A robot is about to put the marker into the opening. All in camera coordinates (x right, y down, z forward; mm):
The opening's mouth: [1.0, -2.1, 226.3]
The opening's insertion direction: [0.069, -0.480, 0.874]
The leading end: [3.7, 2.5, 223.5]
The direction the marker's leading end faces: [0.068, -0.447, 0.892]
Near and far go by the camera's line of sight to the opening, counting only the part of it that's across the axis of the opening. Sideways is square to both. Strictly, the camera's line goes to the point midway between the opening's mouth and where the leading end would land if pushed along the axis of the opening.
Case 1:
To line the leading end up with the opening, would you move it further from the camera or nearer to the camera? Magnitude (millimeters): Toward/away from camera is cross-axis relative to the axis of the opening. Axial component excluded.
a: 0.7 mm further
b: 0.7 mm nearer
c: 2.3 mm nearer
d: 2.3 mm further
c

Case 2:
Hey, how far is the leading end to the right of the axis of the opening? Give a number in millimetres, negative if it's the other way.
3.2

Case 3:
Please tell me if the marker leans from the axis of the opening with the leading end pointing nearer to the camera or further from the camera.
further
